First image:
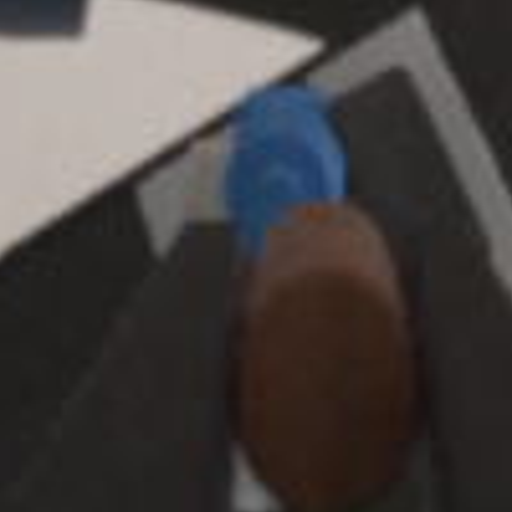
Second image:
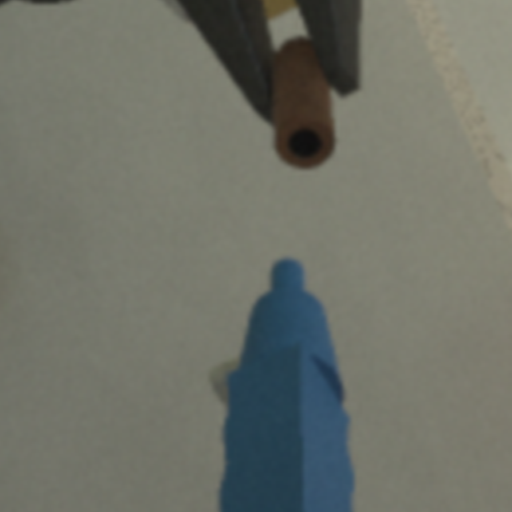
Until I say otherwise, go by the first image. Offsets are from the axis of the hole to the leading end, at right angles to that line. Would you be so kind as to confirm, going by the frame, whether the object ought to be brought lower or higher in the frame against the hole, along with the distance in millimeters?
Lower, 1.2 mm
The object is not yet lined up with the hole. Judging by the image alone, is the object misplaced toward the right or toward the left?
Toward the left
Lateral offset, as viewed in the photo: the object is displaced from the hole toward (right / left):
Left
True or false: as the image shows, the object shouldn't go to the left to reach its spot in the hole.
True
